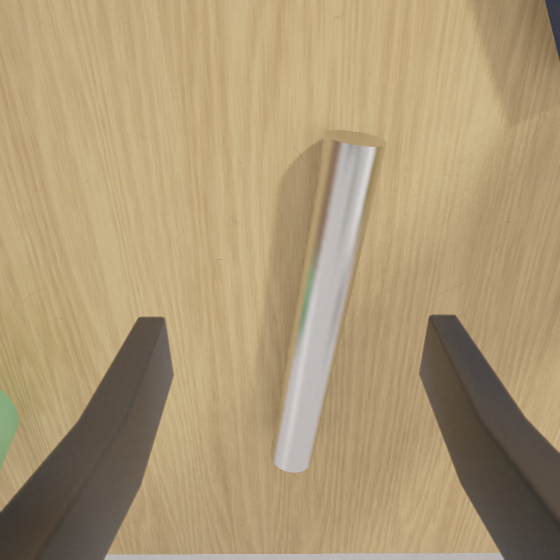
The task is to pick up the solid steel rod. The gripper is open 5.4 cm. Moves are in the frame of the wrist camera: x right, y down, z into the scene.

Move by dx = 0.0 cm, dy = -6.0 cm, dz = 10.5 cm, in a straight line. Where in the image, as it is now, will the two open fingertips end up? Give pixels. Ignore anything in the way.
(226, 175) and (351, 174)

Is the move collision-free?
No.

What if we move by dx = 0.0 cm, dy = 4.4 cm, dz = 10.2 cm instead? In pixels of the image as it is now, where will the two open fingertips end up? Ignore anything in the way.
(224, 417) and (351, 417)

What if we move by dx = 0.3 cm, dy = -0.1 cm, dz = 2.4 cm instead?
(203, 332) and (408, 331)
